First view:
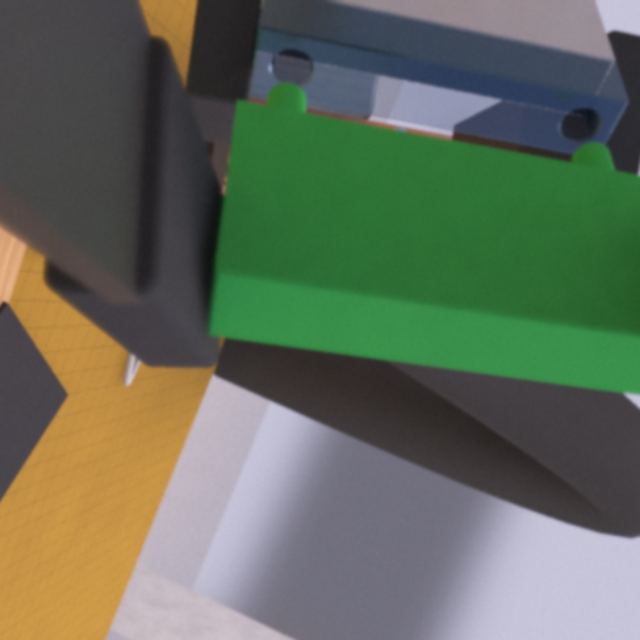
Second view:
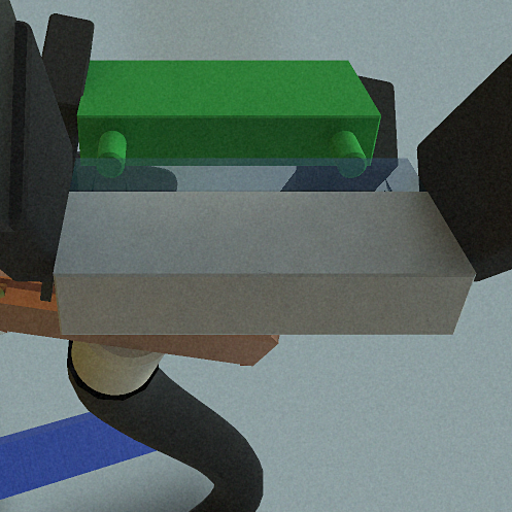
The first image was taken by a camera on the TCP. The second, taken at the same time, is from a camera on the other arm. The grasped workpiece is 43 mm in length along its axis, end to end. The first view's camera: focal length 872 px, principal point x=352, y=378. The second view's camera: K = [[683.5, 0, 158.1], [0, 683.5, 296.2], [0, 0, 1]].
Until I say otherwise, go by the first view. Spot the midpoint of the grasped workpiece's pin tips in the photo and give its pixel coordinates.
x=443, y=127

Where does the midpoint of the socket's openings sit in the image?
x=440, y=97

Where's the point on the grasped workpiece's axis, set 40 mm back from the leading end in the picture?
x=465, y=324

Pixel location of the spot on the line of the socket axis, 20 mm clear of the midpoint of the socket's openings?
x=449, y=179

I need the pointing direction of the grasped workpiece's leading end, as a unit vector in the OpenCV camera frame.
[0.00, -0.79, 0.62]

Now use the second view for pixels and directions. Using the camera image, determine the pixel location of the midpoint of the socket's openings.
x=239, y=185

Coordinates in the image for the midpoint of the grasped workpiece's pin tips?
x=231, y=166

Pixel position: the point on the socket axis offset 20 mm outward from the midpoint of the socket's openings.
x=230, y=136

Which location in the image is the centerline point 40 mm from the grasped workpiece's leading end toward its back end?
x=218, y=87

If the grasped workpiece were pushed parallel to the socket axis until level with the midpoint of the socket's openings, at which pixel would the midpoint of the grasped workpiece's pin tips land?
x=235, y=190

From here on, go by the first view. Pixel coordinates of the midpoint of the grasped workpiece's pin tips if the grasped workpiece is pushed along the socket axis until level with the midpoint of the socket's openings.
x=439, y=91

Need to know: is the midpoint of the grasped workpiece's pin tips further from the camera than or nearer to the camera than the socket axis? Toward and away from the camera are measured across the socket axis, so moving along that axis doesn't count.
Nearer

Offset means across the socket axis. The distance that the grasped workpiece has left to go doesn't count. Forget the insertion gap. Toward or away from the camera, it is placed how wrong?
Too much toward the camera

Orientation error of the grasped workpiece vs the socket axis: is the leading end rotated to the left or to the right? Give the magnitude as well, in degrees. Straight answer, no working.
0°

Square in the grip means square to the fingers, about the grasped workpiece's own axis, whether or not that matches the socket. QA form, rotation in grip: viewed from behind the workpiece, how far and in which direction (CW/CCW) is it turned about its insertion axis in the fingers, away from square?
12° CW

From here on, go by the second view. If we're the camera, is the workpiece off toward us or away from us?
away from us

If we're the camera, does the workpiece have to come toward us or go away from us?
toward us

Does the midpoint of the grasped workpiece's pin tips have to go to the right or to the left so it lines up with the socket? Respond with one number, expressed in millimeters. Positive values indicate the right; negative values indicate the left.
0.8

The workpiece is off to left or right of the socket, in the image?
Left
